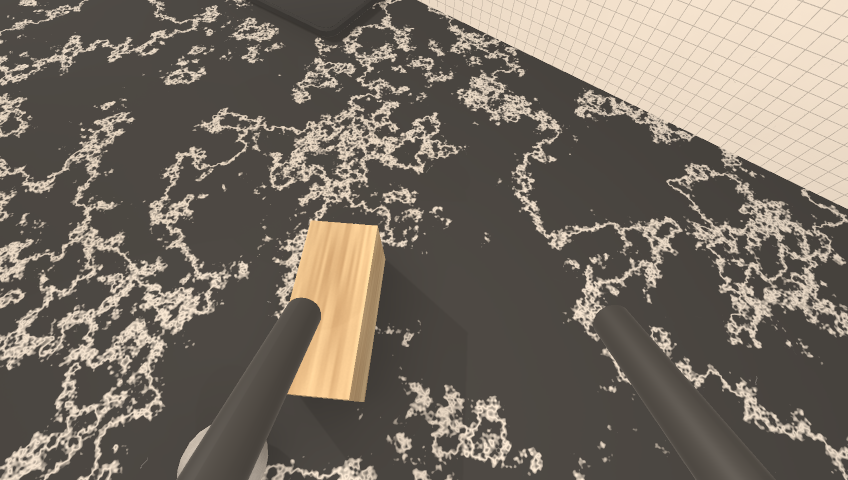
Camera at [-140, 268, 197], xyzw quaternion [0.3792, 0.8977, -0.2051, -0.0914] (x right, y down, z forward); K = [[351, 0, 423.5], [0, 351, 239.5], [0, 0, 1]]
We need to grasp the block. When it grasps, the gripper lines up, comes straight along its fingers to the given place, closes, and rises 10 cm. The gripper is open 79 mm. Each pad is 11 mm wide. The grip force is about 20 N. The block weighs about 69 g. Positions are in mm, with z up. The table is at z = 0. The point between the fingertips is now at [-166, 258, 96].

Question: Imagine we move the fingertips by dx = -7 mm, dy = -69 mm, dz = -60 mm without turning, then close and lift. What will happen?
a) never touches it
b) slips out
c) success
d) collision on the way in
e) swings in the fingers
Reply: c

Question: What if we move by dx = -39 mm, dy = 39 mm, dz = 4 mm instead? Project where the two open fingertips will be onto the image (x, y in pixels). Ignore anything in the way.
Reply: [511, 306] and [789, 312]

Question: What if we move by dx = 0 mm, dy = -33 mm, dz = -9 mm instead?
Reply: [268, 253] and [498, 258]

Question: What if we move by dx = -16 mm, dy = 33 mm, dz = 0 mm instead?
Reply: [440, 352] and [725, 359]
